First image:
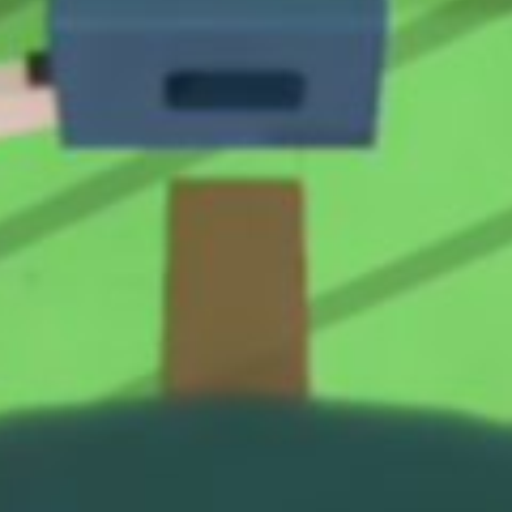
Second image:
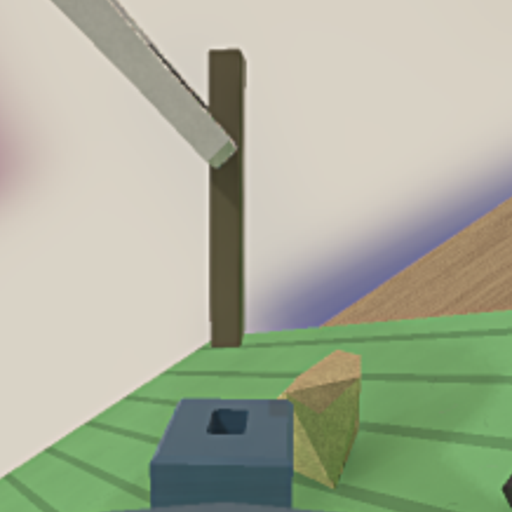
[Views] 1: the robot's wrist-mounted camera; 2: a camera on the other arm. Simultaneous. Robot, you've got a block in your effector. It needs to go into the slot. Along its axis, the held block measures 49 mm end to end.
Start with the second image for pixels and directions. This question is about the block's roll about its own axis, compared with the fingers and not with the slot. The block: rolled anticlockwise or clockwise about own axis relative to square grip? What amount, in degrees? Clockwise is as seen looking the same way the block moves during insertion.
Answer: 0°
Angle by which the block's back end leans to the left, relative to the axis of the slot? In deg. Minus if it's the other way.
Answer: 0
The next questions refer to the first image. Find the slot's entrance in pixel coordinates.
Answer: [234, 91]
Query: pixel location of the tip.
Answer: [234, 191]
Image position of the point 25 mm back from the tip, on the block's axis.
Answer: [234, 375]
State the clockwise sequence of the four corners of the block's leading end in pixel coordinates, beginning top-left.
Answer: [165, 175], [303, 175], [302, 206], [167, 206]
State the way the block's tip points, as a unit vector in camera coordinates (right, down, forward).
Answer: [0.01, -0.77, 0.63]
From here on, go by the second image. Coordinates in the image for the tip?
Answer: [228, 339]
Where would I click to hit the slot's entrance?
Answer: [228, 421]
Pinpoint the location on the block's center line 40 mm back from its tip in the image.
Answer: [227, 111]
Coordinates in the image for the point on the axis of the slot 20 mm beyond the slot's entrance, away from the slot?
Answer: [228, 315]
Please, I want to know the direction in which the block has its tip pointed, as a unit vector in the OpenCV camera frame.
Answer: [0.01, 0.97, 0.25]
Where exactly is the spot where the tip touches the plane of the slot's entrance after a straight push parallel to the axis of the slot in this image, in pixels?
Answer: [228, 421]
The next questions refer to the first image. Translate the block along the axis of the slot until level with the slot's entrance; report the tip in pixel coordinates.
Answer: [234, 91]
